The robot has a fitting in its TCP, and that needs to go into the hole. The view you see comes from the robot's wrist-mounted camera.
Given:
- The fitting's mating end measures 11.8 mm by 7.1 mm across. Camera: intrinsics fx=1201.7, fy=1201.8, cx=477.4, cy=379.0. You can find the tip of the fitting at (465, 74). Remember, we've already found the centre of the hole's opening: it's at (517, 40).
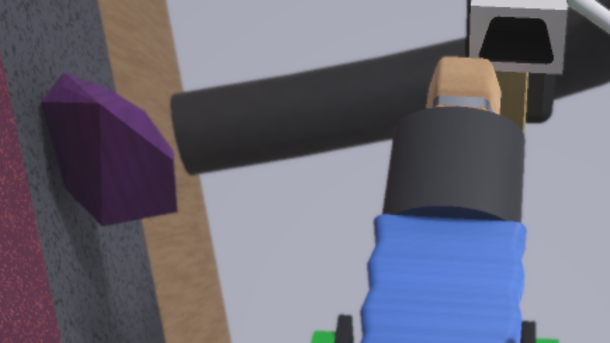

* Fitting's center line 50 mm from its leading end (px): (442, 311)
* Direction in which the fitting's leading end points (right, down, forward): [0.06, -0.80, 0.60]
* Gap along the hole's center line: 1 mm
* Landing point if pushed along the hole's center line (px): (465, 71)
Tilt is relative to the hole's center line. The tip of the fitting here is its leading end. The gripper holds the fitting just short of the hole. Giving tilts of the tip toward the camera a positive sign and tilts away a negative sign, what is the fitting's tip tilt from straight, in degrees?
+18°
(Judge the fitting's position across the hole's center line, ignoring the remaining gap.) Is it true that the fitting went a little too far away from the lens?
Yes
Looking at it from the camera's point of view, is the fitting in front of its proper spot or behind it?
behind
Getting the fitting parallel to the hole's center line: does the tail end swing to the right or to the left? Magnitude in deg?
0°
